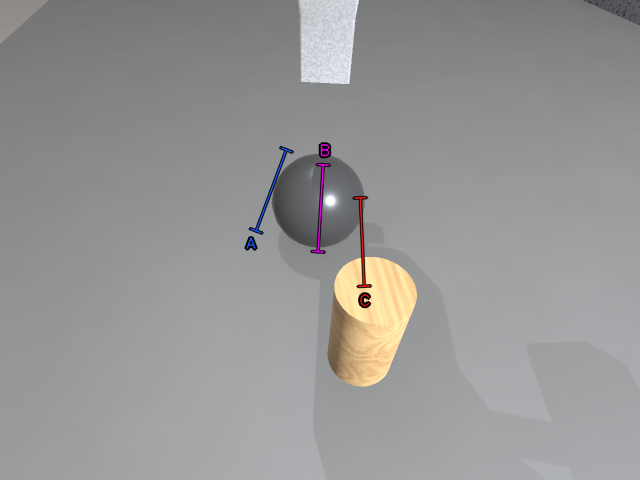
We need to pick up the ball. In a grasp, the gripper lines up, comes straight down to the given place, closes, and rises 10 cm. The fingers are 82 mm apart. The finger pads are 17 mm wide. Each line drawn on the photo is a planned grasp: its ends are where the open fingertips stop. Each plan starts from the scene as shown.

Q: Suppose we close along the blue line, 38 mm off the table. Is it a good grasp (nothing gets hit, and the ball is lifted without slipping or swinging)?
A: No

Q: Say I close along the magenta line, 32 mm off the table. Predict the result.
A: It's held firmly, and lifts cleanly.
